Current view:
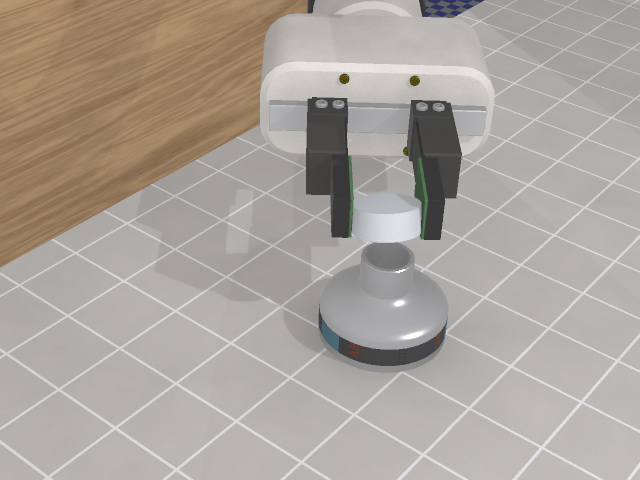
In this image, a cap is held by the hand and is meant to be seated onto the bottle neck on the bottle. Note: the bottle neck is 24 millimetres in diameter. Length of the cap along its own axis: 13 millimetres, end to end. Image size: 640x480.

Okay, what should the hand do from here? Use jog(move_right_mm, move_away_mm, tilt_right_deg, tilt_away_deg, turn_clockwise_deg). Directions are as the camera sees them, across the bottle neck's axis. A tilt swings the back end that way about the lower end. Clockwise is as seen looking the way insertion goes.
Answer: jog(1.6, 4.3, 5, -16, 0)
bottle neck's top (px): (388, 255)
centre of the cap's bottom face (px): (386, 231)
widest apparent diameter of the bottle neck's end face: 52 px
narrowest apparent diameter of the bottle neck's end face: 30 px
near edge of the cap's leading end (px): (384, 243)
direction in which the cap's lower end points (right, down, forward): [0.03, 0.94, 0.33]
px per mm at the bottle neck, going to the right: 2.3
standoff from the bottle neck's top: 15.8 mm
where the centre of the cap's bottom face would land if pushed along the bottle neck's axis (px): (384, 261)
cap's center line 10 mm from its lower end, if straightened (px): (388, 212)
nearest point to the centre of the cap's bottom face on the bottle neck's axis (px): (390, 226)
